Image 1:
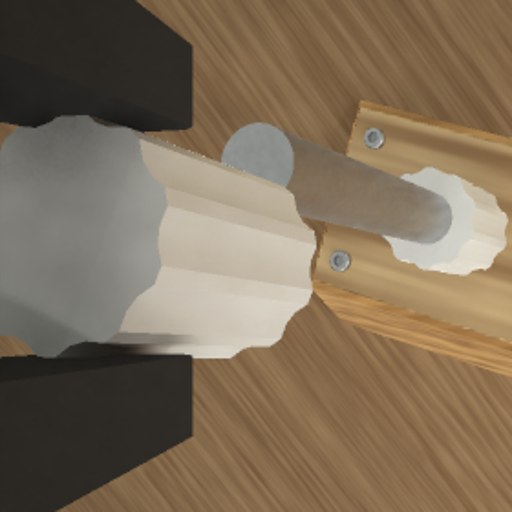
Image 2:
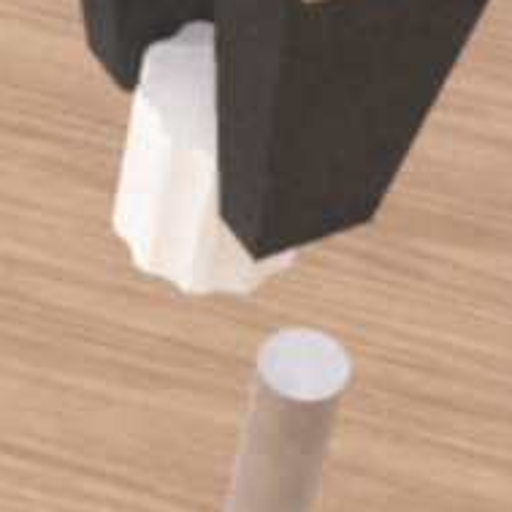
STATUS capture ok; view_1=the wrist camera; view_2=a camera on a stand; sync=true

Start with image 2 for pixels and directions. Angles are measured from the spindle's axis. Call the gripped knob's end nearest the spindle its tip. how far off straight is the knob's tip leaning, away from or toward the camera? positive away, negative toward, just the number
+2°

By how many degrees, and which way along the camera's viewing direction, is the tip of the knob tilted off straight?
2° away from the camera

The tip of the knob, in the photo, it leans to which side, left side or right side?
left

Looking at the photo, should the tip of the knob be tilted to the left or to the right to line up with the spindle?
To the right.

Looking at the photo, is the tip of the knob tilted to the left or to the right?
To the left.

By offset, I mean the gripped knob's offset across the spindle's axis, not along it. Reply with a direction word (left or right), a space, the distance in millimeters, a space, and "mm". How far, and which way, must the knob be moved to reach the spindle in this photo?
right 11.6 mm

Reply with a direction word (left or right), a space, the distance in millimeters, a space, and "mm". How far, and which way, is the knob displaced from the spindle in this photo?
left 11.6 mm

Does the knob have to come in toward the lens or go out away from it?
in

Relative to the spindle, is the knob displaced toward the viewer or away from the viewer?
Away from the viewer
